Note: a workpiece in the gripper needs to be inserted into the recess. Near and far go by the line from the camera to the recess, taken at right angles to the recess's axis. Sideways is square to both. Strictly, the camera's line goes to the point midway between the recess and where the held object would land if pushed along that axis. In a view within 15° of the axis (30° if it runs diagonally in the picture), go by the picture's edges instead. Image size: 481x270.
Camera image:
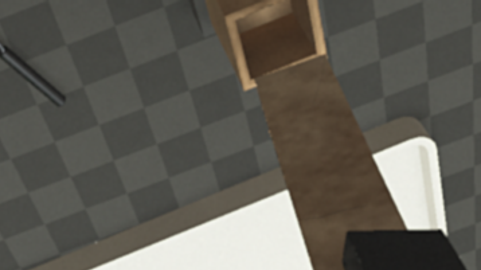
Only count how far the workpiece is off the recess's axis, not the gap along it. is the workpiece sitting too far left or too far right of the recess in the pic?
too far left
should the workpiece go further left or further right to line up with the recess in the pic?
further right
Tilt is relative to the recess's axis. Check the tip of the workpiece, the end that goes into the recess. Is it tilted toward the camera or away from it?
Away from it
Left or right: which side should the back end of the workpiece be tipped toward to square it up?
Right
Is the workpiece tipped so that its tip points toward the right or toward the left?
Its tip points toward the right.
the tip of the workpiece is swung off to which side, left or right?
right
